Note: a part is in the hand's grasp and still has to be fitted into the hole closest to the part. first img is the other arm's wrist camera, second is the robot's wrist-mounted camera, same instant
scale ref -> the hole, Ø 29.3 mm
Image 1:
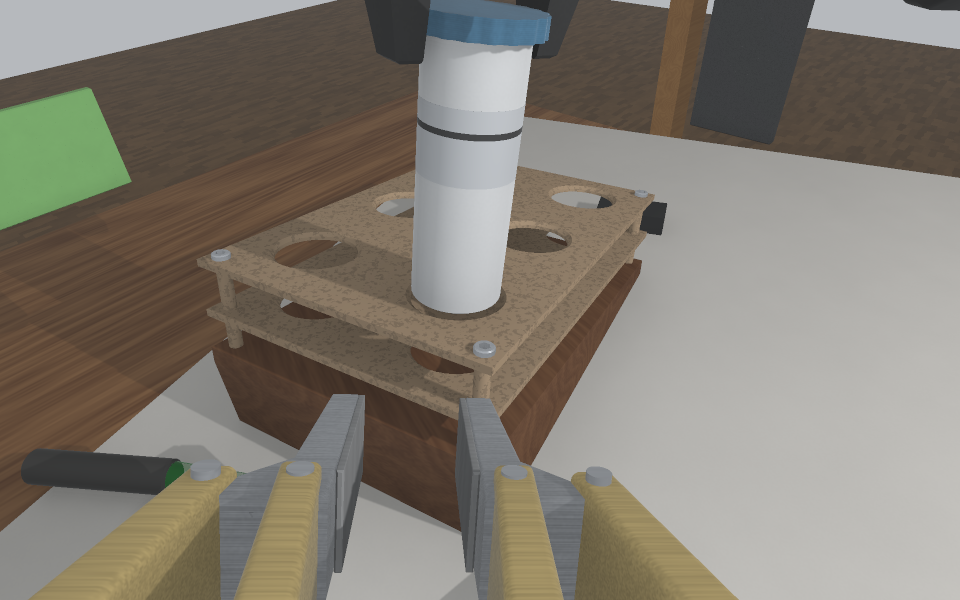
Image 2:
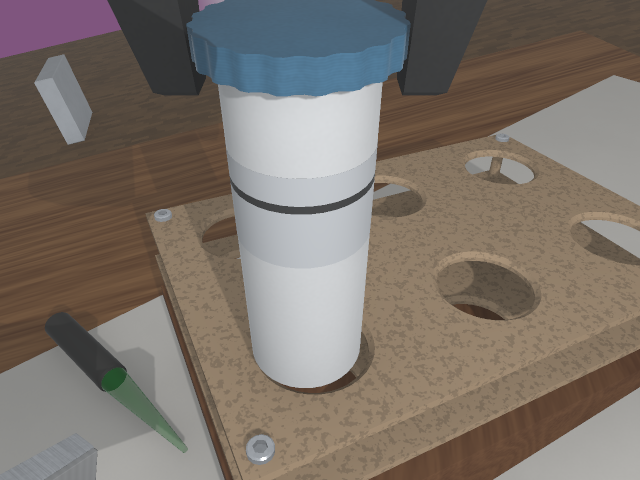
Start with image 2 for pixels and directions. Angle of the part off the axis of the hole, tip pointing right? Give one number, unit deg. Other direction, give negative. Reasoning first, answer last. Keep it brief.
Tip at (306, 344)
50 mm back along its center line: (302, 181)
If it were straight, that would be at (304, 172)
The difference has a component of 1.6 px left
At about 5.04 px/mm, that's 1.6 / 5.04 = 0.3 mm
Its tail end leans asin(0.3 / 50) = 0° that way
Answer: 0
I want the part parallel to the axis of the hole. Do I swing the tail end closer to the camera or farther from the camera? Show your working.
If it were straight, the part would be seen about 42° from end-on
It's seen about 39° from end-on
Its tail end leans 42 - 39 = 3° closer to the camera, so its tip points farther from the camera
Answer: farther
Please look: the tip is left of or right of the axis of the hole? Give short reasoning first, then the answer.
Tip at (306, 344), hole at (314, 344)
Gap along the axis ≈ 2.8 mm
Pushed straight in, it lands at (306, 351)
Its miss has a component of 7.9 px left
Scale that way ≈ 3.78 px/mm
Offset = 7.9 / 3.78 = 2.1 mm
Answer: left
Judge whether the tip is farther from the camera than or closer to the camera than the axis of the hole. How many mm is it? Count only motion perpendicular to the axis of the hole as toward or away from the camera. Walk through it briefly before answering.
Image 2: tip at (306, 344), hole at (314, 344)
Image 1: tip at (455, 291), hole at (456, 294)
Let g be the gap along the axis, d the offset away from image 2's camera, and s the offset to the right in image 2
s ≈ -2.1 mm
In image 2 it looks 0.0 mm out along the axis: 0.68 g + 0.74 d + 0.01 s = 0.0
In image 1 it looks -0.2 mm across the axis (right is positive): -0.58 d + 0.81 s = -0.2
Solving: g = 2.8 mm, d = -2.6 mm
Answer: 2.6 mm closer
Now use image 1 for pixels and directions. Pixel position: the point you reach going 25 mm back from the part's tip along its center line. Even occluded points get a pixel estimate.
(461, 218)
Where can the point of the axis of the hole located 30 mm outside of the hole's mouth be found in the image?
(460, 205)
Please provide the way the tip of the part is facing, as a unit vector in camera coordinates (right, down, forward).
[-0.09, 0.84, 0.54]
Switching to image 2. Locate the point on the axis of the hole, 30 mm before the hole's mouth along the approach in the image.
(314, 254)
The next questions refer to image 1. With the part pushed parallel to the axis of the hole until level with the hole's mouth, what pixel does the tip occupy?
(455, 299)
